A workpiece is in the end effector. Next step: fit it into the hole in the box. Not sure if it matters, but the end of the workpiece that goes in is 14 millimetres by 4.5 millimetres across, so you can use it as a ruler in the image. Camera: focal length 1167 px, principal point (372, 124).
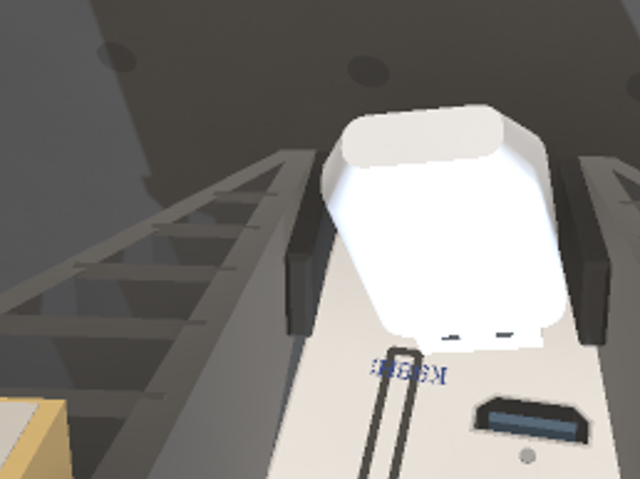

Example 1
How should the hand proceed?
Swing the workpiece's rear end 5° right and 10° to the far side, pivoting on its tip. Twist it 9° clockwise, as seen from its rear end. Move the workpiece 5.9 mm right. Then slide it straight in.

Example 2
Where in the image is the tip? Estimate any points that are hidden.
(481, 332)

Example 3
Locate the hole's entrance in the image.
(532, 419)

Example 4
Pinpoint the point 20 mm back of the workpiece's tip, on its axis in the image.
(458, 255)

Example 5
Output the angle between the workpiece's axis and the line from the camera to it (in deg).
24

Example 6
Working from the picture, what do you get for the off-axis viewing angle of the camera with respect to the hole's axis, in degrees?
30

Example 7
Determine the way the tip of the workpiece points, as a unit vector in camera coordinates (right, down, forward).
[0.20, 0.54, 0.82]

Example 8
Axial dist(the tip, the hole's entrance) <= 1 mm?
no

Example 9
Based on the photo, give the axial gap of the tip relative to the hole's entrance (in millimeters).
20.4

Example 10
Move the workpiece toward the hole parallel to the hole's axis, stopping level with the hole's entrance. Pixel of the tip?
(486, 421)
